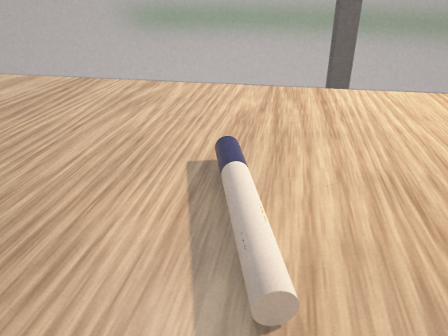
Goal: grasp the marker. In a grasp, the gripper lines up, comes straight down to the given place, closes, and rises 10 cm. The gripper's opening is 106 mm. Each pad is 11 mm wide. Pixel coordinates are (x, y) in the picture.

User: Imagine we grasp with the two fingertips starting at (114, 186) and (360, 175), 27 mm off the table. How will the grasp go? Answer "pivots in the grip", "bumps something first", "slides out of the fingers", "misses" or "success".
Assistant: misses
